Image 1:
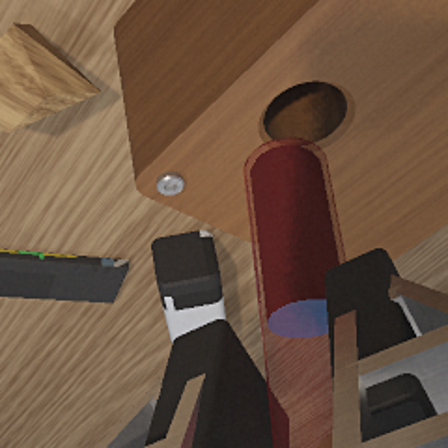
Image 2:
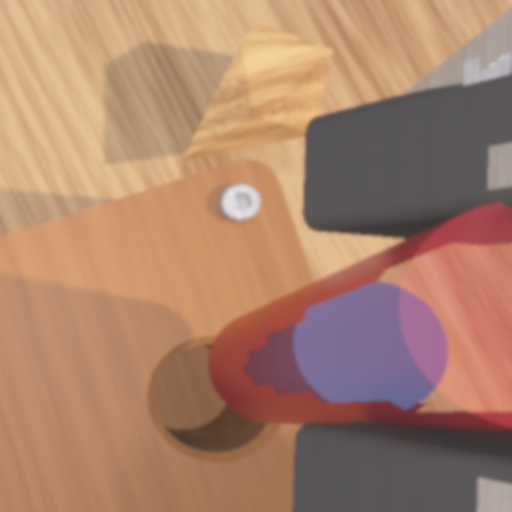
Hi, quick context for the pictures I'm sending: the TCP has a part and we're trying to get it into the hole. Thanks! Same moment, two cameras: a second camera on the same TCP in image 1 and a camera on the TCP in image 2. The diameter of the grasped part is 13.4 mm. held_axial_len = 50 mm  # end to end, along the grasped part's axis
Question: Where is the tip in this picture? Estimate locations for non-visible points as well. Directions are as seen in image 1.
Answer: (284, 162)

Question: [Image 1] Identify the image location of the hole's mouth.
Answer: (307, 119)

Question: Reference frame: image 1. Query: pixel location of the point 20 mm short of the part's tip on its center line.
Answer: (300, 268)

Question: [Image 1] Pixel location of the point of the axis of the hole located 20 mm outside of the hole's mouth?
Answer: (338, 209)

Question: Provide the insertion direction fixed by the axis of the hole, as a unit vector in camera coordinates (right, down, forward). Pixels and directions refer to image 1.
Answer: [-0.18, -0.78, 0.60]

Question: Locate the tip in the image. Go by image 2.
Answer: (267, 366)

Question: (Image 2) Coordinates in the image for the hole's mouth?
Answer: (214, 399)

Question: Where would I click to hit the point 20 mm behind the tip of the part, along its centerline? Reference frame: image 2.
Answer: (331, 354)

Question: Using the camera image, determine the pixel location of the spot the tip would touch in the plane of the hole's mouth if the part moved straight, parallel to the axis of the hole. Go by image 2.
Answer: (244, 362)

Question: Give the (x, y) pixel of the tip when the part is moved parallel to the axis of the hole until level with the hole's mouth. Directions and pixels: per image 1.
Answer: (271, 121)

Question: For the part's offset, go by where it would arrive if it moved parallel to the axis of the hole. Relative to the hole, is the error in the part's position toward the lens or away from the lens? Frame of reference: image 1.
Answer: Toward the lens

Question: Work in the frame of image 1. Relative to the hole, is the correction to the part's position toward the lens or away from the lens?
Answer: Away from the lens

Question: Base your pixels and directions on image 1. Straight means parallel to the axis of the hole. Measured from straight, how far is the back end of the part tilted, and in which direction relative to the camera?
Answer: 2°, away from the camera
